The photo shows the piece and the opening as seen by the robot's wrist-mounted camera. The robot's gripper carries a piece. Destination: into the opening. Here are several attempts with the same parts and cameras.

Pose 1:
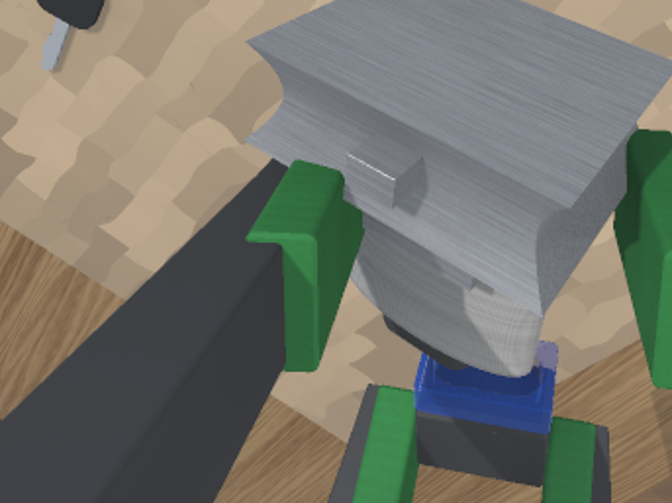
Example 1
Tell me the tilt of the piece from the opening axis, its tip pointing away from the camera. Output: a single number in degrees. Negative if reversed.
-5.7
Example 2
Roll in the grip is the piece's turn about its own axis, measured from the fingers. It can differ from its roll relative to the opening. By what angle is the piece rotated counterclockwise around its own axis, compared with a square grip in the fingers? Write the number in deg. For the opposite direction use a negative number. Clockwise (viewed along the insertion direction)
-29.0
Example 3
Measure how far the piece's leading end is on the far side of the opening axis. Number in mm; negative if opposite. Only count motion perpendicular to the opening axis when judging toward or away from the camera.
2
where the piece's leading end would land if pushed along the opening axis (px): (429, 356)

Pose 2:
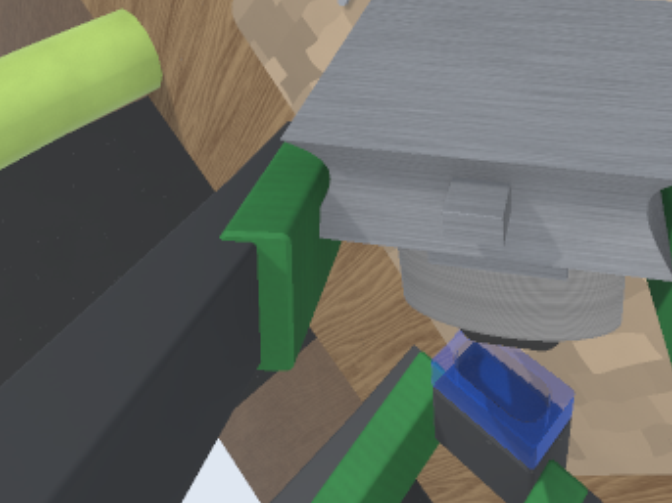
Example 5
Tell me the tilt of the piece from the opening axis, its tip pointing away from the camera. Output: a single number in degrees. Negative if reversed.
-1.4
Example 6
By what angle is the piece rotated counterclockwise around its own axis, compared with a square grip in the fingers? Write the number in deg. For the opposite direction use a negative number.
-8.5
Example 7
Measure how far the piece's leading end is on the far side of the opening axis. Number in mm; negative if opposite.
2
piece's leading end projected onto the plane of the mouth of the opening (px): (509, 365)

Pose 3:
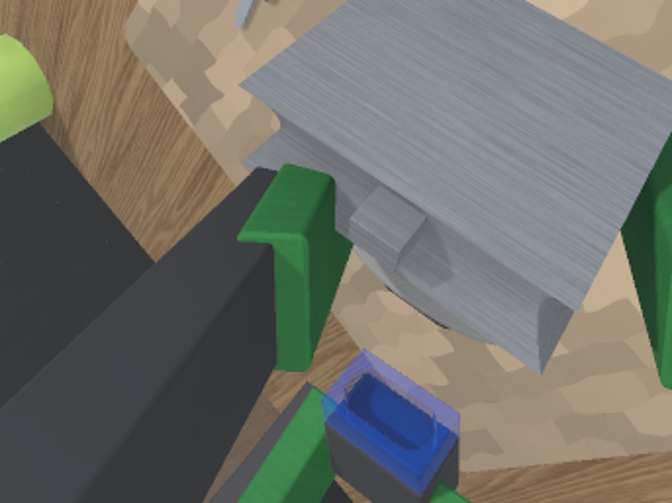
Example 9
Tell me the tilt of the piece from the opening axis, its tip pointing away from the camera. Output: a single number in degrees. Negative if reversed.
10.7
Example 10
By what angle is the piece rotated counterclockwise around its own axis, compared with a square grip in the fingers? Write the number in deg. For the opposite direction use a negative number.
-28.7
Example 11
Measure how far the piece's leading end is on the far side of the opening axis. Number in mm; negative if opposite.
8
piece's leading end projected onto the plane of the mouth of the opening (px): (426, 362)

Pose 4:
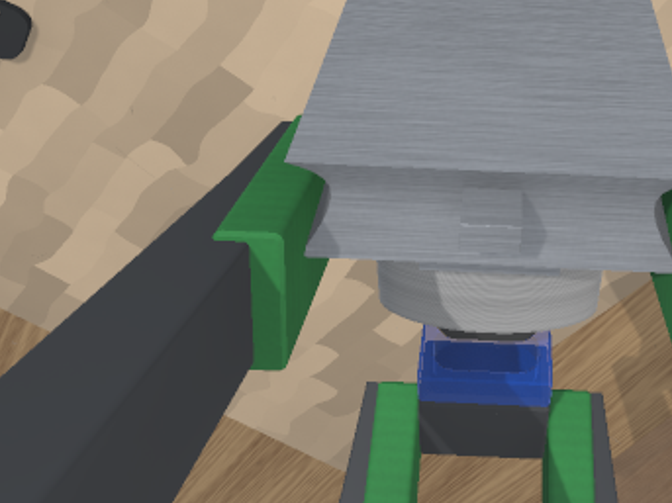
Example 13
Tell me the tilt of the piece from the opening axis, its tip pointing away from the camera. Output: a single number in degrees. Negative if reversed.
0.0
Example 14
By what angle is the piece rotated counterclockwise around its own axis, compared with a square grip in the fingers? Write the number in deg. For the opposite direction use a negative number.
0.0
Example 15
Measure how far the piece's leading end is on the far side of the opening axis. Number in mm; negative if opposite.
0
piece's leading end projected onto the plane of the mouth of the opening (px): (486, 347)

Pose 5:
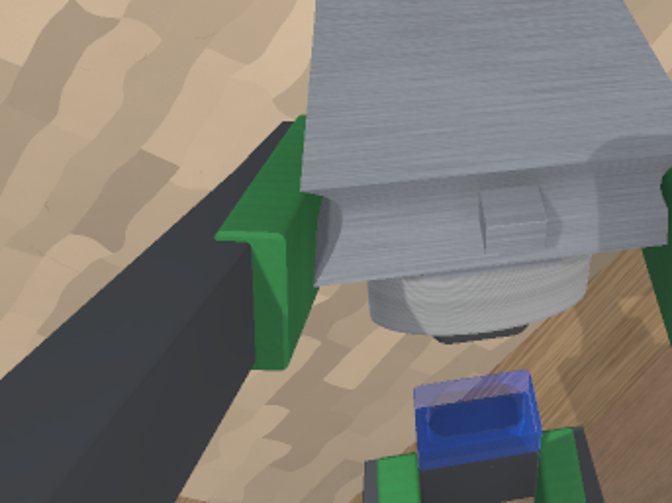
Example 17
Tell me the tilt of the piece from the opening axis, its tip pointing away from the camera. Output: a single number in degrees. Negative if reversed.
-0.1
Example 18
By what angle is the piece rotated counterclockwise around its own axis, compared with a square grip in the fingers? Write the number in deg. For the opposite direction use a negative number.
11.1
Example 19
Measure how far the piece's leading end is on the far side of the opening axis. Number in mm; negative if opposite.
0
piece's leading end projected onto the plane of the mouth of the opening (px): (478, 408)

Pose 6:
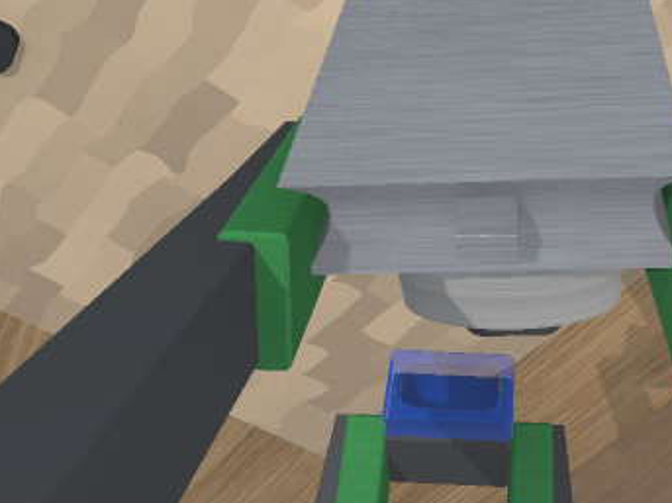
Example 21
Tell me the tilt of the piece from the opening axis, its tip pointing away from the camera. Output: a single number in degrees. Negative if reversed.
0.2
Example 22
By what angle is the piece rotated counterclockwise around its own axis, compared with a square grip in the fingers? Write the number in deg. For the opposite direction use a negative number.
0.0
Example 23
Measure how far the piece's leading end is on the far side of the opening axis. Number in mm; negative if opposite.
3
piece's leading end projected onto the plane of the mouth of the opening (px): (509, 373)
